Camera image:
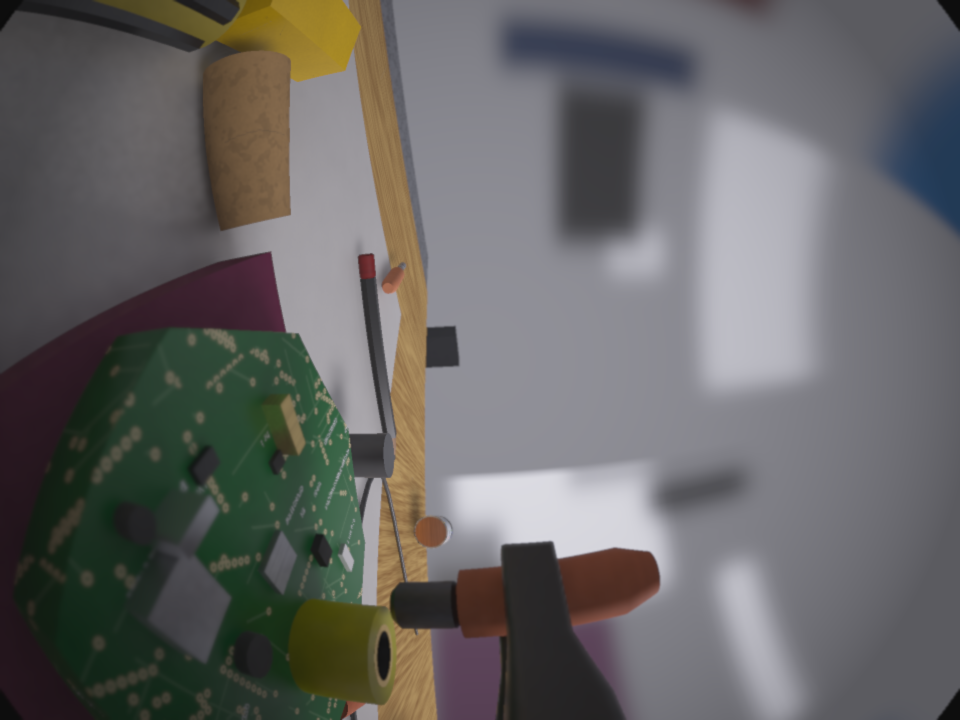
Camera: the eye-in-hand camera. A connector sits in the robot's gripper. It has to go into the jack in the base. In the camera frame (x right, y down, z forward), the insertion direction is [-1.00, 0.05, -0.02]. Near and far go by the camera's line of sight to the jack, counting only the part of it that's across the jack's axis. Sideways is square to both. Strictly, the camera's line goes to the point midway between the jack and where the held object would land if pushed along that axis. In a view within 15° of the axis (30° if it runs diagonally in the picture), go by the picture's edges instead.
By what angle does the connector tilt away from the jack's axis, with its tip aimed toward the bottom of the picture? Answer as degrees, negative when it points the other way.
+1
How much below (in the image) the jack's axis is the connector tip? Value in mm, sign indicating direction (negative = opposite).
-11.1
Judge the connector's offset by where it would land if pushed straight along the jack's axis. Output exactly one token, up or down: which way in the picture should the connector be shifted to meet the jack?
down
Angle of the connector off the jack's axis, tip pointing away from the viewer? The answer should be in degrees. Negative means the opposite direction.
+5
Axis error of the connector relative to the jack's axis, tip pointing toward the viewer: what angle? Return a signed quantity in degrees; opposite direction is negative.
-5
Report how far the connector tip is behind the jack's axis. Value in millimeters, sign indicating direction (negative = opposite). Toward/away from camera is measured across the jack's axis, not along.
+1.9
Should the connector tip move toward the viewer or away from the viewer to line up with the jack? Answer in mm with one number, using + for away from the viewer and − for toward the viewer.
-1.9
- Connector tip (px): (395, 605)
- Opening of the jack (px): (384, 655)
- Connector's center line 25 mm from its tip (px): (519, 598)
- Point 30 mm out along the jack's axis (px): (542, 652)
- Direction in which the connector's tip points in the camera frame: [-0.99, 0.13, 0.03]
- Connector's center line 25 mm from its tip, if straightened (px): (519, 602)
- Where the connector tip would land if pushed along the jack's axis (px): (387, 604)
